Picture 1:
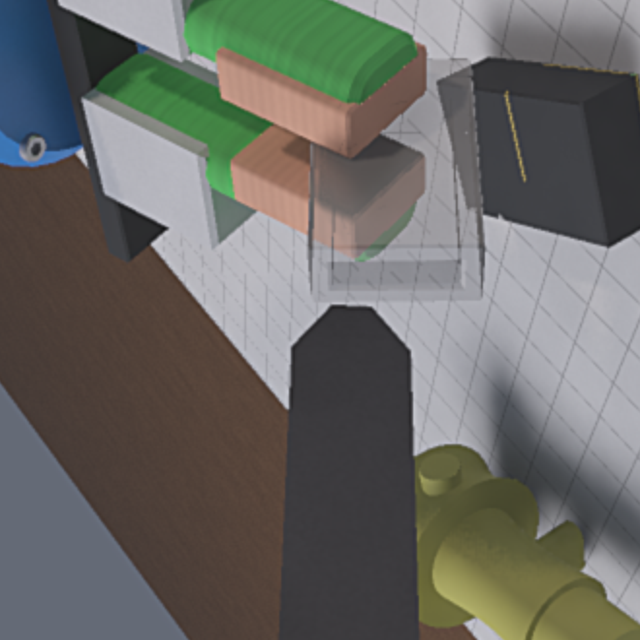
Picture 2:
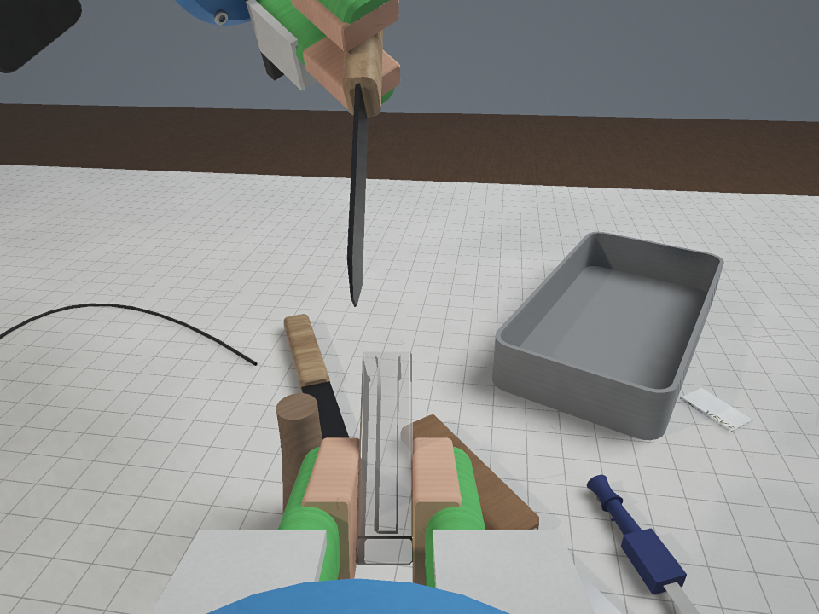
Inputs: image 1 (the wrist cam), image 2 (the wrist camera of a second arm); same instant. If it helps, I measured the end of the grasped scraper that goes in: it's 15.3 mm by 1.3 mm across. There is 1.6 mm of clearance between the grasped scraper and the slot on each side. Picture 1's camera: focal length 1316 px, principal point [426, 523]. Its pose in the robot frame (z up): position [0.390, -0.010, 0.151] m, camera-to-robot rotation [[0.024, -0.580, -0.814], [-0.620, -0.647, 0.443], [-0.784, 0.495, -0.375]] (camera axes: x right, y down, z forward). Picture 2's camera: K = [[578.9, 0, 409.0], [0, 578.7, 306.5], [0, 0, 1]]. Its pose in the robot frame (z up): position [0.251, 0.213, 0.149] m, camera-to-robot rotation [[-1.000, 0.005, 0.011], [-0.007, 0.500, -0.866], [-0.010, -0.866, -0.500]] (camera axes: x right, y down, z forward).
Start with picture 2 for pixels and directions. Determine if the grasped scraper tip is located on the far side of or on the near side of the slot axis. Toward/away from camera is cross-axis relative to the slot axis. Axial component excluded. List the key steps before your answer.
Picture 2: tip at [353, 302], slot at [389, 367]
Picture 1: tip at [351, 307], slot at [396, 275]
Let g be the gap along the axis, d the offset away from picture 2's camera, and s the offset to the right in picture 2
s ≈ -9.0 mm
In picture 2 it looks 15.7 mm out along the axis: 0.96 g - 0.3 d - 0.01 s = 15.7
In picture 1 it looks -6.0 mm across the axis (right is positive): 1.0 d + 0.06 s = -6.0
Solving: g = 14.6 mm, d = -5.5 mm
Final answer: Near side
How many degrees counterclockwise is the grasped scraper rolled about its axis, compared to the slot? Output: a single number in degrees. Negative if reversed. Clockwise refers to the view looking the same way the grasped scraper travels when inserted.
-5
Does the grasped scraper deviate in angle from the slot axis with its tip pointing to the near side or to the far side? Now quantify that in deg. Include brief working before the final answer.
Tip at [353, 302]
50 mm back along its center line: [360, 137]
If it were straight, that would be at [360, 137]
The difference has a component of 0.0 px to the near side
At about 2.4 px/mm, that's 0.0 / 2.4 = 0.0 mm
Its rear end leans asin(0.0 / 50) = 0° that way
Final answer: 0 degrees
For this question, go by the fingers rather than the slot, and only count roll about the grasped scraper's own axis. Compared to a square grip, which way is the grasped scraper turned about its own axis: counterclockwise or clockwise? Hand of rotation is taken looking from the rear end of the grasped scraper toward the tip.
Clockwise
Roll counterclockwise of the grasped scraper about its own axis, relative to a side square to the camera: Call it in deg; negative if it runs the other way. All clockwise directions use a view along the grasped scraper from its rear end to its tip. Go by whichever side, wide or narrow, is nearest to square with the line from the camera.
-11
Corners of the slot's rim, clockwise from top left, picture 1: [331, 264], [461, 263], [460, 286], [333, 287]
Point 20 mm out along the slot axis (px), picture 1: [398, 380]
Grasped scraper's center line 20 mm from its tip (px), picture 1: [350, 424]
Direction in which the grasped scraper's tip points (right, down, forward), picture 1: [-0.03, -0.81, 0.58]
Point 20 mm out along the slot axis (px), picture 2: [390, 292]
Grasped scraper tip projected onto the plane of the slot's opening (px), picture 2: [351, 360]
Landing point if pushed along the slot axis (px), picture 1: [352, 230]
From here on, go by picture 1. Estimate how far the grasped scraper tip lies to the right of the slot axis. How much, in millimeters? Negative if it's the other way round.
-6.2
